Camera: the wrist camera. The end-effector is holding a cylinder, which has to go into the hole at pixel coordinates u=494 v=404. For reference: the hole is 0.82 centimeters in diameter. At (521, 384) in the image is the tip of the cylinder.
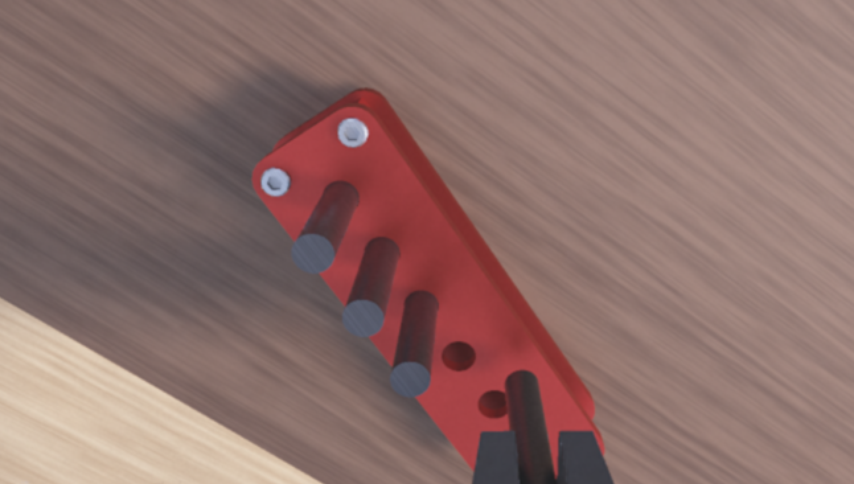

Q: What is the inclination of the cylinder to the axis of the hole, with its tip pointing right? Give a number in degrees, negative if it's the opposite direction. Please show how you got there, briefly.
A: Tip at (521, 384)
20 mm back along its center line: (530, 444)
If it were straight, that would be at (526, 440)
The difference has a component of 3.2 px right
At about 4.96 px/mm, that's 3.2 / 4.96 = 0.6 mm
Its rear end leans asin(0.6 / 20) = 2° that way, so its tip points left
So: -2

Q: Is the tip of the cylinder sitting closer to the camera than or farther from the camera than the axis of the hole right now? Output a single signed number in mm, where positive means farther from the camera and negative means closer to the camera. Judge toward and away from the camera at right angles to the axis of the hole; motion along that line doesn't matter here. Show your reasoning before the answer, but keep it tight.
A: Tip at (521, 384), hole at (494, 404)
Gap along the axis ≈ 8.9 mm
Pushed straight in, it lands at (519, 363)
Its miss has a component of 39.8 px closer to the camera
Scale that way ≈ 3.63 px/mm
Offset = 39.8 / 3.63 = 11.0 mm
So: -11.0

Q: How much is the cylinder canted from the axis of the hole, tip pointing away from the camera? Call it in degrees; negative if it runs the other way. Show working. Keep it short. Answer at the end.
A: Tip at (521, 384)
20 mm back along its center line: (530, 444)
If it were straight, that would be at (526, 440)
The difference has a component of 4.1 px farther from the camera
At about 4.19 px/mm, that's 4.1 / 4.19 = 1.0 mm
Its rear end leans asin(1.0 / 20) = 3° that way, so its tip points closer to the camera
So: -3
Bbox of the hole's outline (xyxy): [477, 389, 511, 418]
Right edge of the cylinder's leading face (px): (538, 382)
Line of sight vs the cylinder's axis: 36 degrees
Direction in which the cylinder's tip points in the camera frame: [-0.05, -0.35, 0.94]
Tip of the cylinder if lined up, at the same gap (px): (495, 427)
